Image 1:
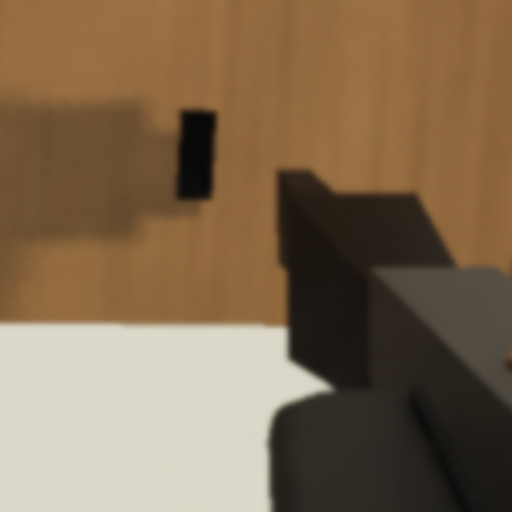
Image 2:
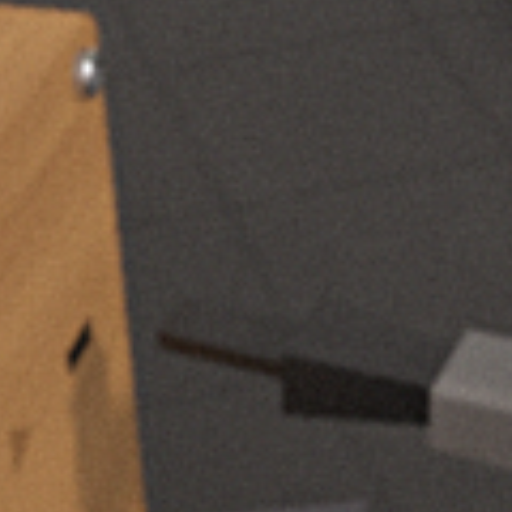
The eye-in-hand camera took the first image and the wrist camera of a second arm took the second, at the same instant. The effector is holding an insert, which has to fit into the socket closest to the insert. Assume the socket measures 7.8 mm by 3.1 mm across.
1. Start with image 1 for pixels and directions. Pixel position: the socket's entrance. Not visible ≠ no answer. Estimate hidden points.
(196, 155)

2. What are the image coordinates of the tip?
(292, 214)

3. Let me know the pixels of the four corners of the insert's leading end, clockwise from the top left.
(275, 167), (308, 167), (309, 260), (276, 260)

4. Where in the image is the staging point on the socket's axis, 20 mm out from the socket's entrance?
(268, 255)

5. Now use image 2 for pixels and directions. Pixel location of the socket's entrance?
(78, 346)

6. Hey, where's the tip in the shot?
(170, 322)

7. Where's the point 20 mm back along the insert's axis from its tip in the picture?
(339, 362)

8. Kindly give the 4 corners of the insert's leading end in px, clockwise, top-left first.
(183, 295), (184, 313), (157, 349), (156, 331)

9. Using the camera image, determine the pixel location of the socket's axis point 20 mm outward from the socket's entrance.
(250, 367)

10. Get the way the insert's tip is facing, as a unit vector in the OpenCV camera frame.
[-0.93, -0.24, 0.26]

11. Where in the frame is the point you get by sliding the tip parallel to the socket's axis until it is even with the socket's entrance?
(76, 310)

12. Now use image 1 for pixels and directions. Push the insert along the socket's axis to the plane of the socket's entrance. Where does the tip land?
(251, 161)

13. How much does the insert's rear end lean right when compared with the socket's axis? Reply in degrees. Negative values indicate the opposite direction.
-2.8

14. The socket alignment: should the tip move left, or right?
left

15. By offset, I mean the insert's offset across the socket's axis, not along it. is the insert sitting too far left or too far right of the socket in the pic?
too far right

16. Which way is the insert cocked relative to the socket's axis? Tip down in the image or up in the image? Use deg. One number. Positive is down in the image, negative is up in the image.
6.5

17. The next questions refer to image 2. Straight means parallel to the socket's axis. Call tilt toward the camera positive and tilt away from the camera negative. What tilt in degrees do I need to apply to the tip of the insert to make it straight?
+3.7°

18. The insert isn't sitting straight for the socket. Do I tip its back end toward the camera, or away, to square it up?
Away
